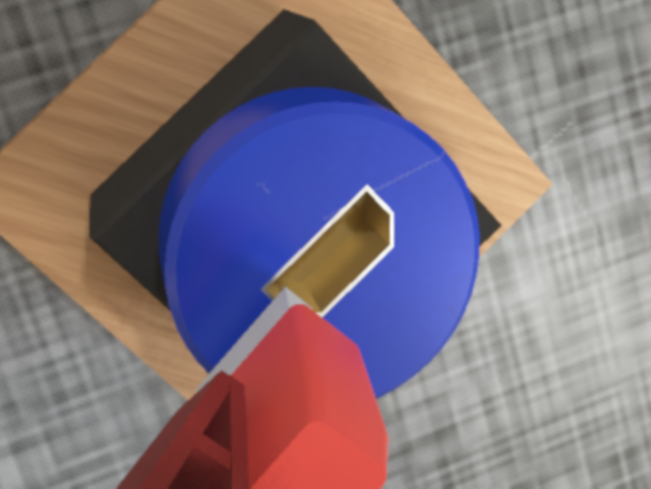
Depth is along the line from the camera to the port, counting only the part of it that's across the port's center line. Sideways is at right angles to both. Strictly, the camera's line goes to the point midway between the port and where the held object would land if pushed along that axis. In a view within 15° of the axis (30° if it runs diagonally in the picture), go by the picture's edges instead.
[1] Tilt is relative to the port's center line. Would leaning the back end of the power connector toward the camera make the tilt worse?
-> Yes
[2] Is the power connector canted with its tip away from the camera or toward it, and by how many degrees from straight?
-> Tip away from the camera, 4°
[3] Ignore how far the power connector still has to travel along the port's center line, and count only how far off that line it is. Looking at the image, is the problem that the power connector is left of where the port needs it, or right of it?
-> It's left of it.
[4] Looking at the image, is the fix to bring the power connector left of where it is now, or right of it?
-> The fix is to bring it right.
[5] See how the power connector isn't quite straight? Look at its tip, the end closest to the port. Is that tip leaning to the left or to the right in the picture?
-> Right
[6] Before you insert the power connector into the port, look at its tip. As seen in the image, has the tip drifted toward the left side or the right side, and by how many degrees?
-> The right side, 7 degrees
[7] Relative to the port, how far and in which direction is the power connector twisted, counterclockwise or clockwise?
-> It's twisted 7° counterclockwise.
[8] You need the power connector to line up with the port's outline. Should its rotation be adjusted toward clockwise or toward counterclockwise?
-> It should be adjusted toward clockwise.
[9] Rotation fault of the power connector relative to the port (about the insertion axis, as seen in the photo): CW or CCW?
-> CCW
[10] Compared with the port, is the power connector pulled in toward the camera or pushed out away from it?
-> Pushed out
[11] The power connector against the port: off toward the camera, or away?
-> away
